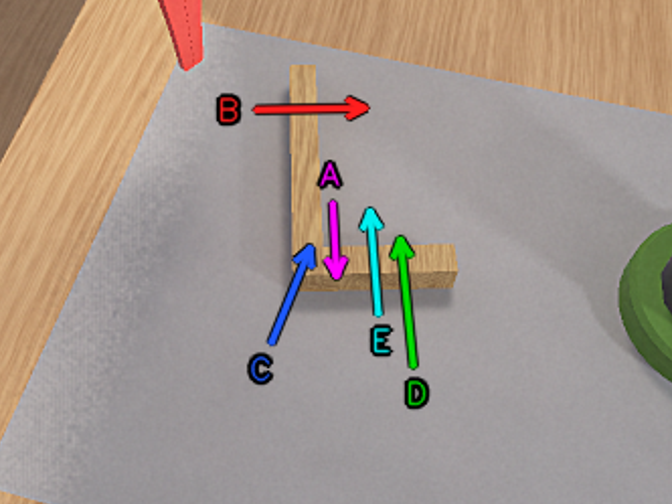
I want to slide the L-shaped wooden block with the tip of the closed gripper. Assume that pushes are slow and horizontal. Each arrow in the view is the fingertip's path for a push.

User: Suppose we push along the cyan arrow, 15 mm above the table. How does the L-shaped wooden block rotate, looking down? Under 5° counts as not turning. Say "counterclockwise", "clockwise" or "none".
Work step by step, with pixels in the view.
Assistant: The push goes from (378, 313) to (370, 211).
In the view, it goes mostly up.
The center of mass is at (331, 200). Projected to the push's height, it's at (331, 195).
The push's line passes right of the center of mass.
Pushing up, right of the center of mass, turns it counterclockwise.
Answer: counterclockwise
